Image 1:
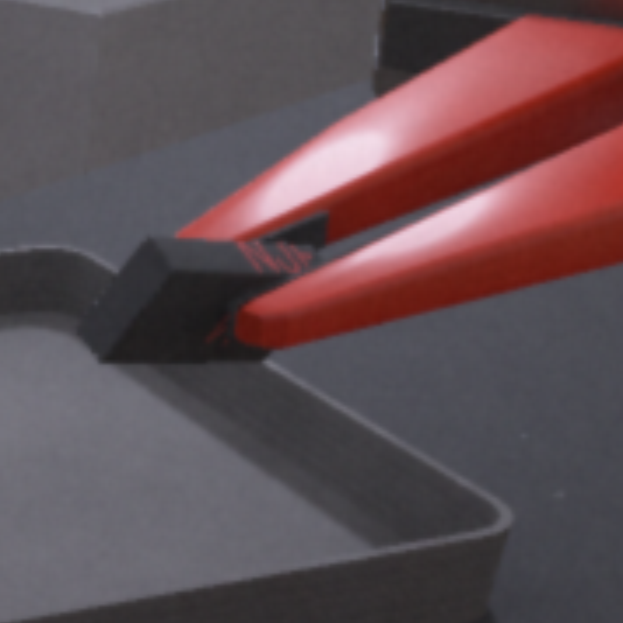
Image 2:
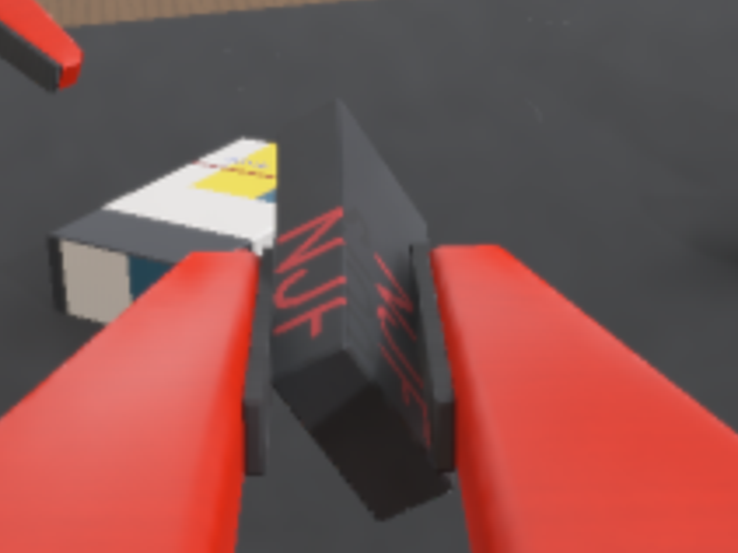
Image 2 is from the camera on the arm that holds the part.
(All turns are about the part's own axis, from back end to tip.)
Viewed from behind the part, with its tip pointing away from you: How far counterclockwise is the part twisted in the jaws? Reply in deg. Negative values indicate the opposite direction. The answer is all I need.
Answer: 29
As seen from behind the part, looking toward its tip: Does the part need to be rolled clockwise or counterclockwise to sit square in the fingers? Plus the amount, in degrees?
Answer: clockwise, 29 degrees
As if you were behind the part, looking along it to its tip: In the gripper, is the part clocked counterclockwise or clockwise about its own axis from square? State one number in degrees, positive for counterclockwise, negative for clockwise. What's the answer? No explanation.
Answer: 29
